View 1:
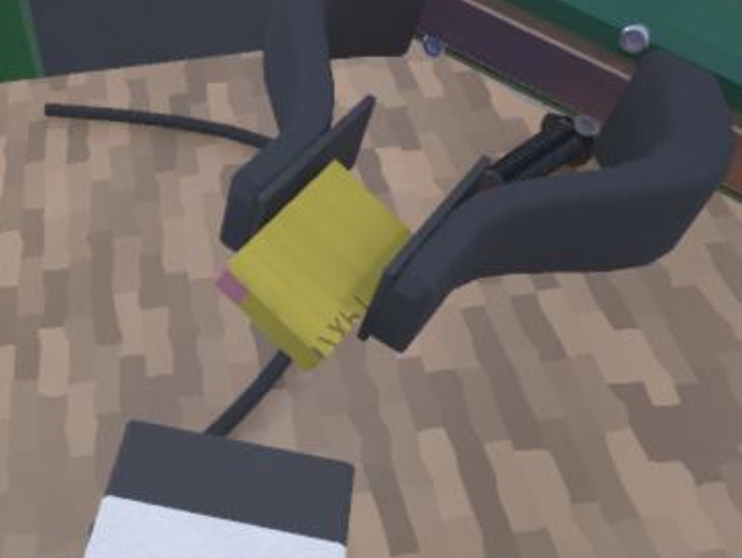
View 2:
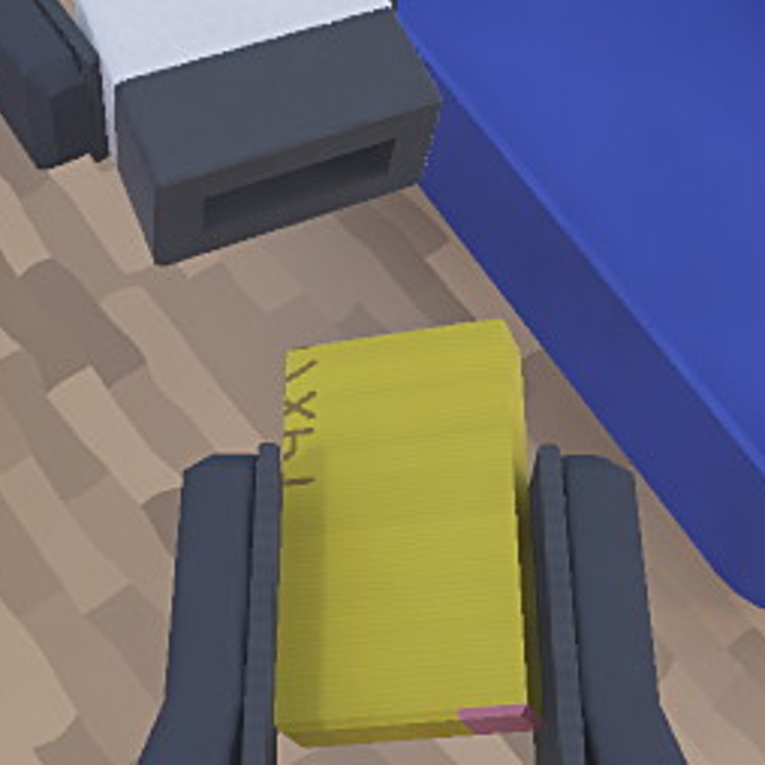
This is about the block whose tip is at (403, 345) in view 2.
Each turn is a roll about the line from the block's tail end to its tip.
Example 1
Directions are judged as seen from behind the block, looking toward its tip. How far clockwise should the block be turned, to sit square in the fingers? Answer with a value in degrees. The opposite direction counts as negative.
18
